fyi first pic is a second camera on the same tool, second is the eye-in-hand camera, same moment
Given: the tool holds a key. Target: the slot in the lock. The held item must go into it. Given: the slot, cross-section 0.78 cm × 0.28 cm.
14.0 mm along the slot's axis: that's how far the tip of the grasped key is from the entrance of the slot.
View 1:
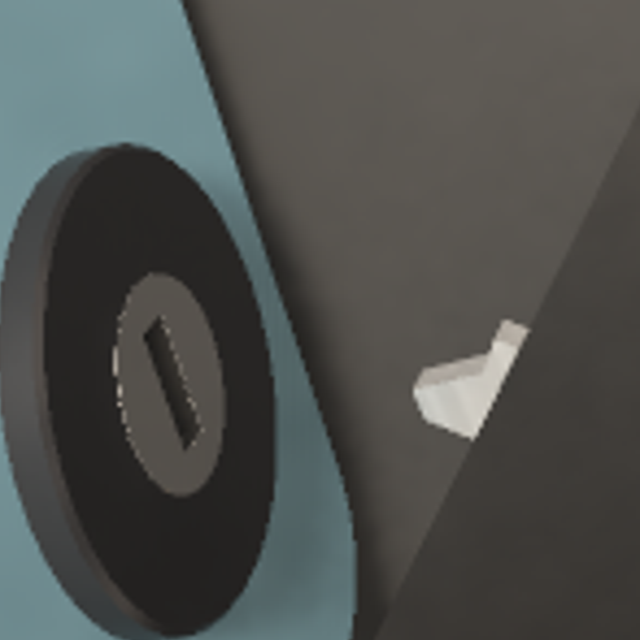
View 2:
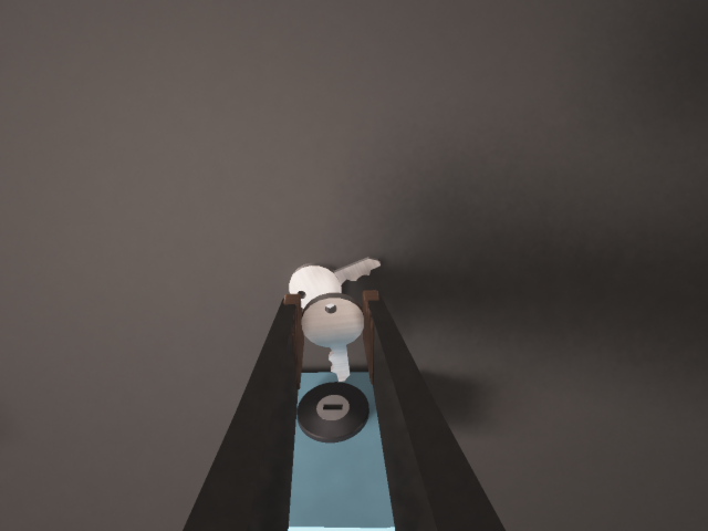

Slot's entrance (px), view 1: (172, 383)
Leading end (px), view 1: (424, 394)
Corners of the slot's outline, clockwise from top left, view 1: (160, 314), (201, 429), (184, 452), (142, 335)
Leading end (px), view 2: (341, 379)
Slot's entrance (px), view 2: (332, 407)
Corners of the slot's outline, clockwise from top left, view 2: (323, 404), (342, 404), (342, 410), (322, 410)
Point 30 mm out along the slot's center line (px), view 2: (327, 346)
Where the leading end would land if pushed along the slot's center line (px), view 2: (343, 406)
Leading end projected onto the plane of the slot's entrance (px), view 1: (197, 438)

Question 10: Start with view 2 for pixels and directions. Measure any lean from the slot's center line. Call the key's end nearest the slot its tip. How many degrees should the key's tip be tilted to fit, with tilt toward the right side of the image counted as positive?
-2.9°

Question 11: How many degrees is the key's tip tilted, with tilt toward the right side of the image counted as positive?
2.9°

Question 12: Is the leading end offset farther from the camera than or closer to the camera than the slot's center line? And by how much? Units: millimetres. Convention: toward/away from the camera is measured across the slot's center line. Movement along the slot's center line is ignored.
0.0 mm

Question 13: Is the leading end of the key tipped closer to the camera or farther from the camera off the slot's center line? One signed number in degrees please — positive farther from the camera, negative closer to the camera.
4.8

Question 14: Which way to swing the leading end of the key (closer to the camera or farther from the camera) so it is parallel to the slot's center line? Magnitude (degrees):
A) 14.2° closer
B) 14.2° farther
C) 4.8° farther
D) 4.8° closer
D

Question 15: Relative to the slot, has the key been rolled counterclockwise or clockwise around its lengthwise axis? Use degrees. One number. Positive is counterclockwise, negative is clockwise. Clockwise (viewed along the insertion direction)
6.5

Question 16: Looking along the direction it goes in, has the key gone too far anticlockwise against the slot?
Yes
